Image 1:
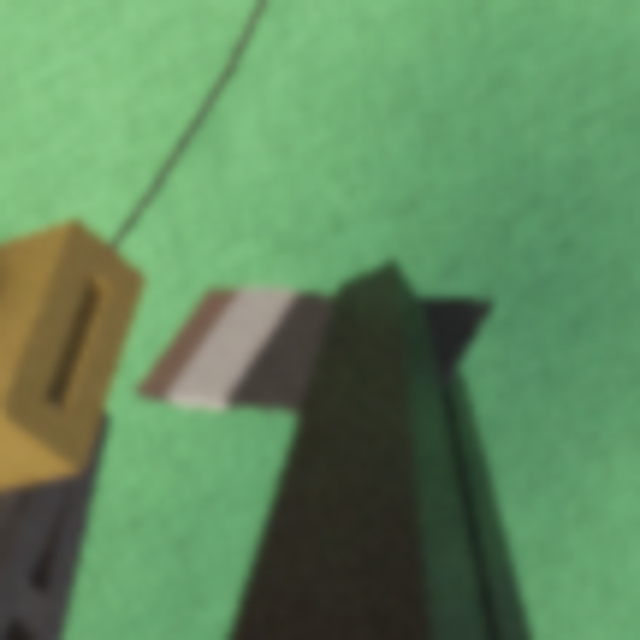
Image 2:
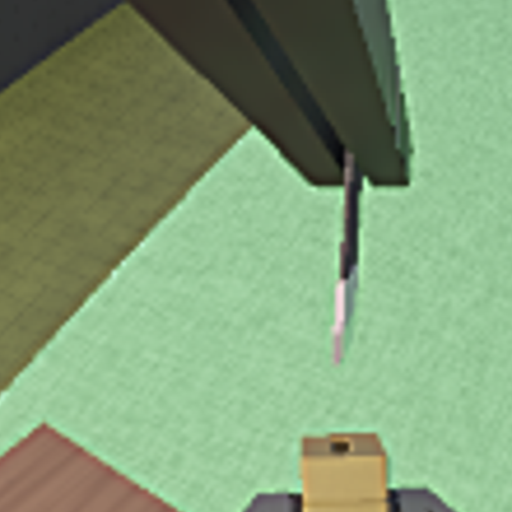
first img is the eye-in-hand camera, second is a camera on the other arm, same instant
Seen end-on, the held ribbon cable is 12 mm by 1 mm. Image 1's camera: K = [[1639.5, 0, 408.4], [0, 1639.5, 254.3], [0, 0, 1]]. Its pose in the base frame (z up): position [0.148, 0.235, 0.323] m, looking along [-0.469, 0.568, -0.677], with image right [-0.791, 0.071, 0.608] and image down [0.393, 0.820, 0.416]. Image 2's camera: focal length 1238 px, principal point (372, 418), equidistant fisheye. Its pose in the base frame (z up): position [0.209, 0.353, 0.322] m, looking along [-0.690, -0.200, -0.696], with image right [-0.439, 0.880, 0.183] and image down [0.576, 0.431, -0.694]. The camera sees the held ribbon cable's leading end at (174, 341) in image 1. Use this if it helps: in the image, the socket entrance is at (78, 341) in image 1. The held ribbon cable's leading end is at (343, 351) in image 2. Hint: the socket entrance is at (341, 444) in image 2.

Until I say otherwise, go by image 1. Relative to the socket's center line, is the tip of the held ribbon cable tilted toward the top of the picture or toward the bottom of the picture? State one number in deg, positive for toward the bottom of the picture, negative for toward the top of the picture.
-13
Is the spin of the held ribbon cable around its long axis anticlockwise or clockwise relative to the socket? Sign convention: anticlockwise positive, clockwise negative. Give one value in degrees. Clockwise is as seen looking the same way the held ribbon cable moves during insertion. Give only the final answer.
-10
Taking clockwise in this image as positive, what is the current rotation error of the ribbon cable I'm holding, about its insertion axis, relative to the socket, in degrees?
+10°
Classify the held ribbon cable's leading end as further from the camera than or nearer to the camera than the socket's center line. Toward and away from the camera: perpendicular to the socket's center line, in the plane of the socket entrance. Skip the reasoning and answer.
nearer
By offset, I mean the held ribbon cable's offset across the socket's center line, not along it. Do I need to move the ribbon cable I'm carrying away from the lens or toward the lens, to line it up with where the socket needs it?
I need to move it away from the lens.
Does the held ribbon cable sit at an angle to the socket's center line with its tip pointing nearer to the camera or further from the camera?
further
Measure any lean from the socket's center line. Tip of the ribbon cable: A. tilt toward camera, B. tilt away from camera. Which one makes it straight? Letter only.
A
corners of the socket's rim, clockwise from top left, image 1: (92, 275), (107, 288), (64, 411), (47, 398)
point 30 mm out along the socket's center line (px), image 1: (350, 267)
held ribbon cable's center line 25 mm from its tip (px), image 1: (413, 357)
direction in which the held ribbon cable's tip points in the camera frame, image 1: [-0.79, -0.02, 0.61]
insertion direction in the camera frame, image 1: [-0.81, 0.22, 0.54]
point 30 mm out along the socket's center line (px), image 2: (333, 202)
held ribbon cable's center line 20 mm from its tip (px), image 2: (353, 188)
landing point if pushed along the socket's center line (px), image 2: (346, 447)
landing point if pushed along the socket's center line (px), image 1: (74, 367)
